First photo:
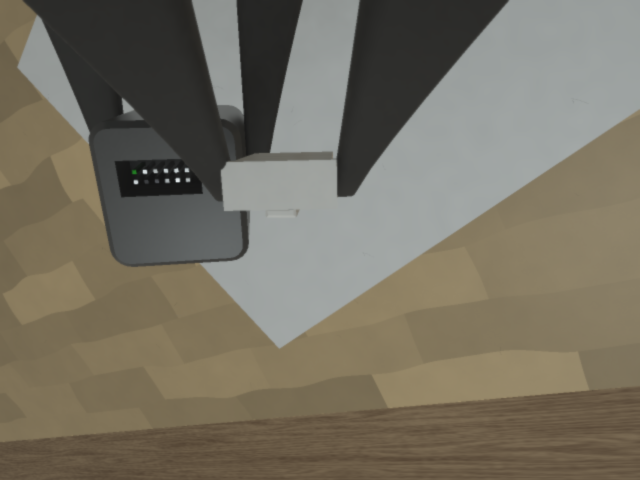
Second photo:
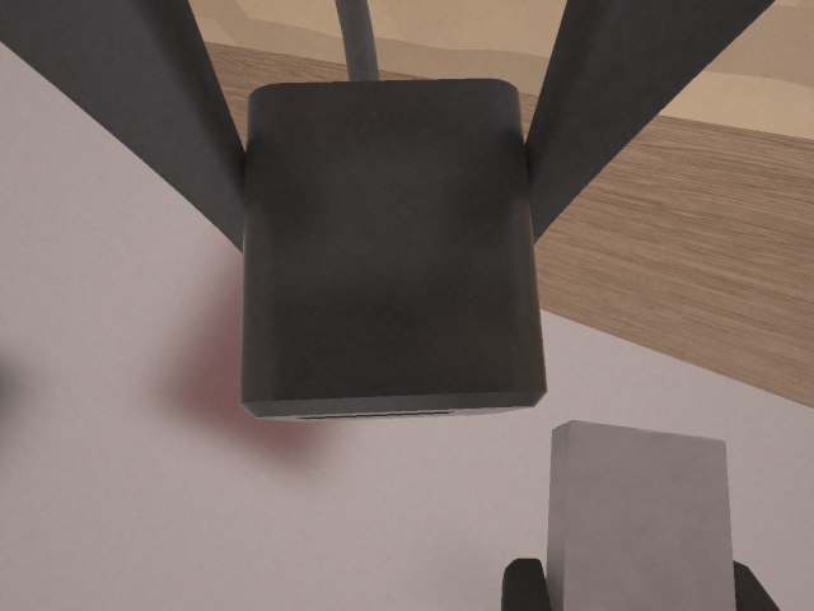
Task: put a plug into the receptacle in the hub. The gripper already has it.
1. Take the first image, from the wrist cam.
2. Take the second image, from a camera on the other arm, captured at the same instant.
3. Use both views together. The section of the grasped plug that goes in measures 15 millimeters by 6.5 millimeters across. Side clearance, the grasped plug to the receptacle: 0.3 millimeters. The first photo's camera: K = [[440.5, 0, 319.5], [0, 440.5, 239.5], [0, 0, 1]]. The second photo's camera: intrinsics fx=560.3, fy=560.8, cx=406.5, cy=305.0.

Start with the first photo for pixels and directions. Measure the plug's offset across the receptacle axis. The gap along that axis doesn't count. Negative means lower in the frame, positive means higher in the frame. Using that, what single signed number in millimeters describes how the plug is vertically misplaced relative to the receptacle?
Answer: +1.5 mm
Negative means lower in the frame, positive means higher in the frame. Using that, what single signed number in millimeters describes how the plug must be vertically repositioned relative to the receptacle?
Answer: -1.5 mm
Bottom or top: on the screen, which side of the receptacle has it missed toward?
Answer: top
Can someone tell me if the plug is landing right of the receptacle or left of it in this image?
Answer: It's landing right of it.
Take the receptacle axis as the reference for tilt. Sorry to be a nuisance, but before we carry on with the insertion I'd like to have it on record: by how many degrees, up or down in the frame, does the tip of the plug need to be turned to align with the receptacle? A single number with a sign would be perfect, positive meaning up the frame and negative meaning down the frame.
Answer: +7°
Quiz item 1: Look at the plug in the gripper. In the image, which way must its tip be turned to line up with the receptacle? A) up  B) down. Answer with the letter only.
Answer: A
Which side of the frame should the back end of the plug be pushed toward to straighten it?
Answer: Right
